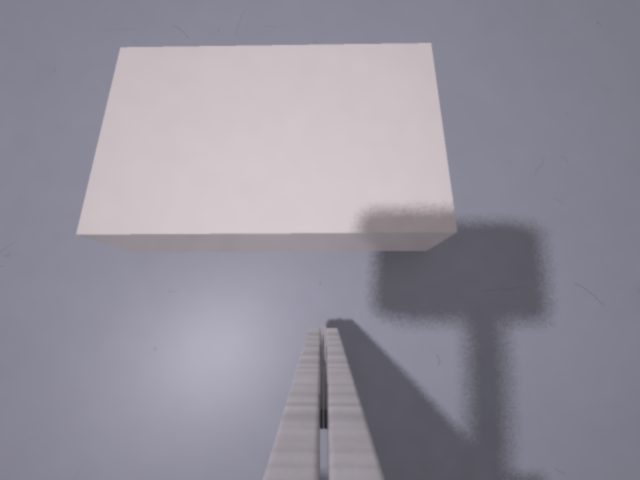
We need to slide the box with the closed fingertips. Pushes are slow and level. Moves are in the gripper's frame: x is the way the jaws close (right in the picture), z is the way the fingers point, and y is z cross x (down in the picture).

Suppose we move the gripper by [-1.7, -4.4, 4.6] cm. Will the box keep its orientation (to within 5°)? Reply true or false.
true

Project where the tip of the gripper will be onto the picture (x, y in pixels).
[284, 185]

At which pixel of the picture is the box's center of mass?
[276, 151]

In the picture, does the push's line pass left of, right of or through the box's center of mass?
Through it

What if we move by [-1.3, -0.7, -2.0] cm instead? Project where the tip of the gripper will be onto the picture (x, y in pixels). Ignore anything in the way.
[283, 371]

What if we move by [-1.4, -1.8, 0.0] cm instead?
[283, 300]
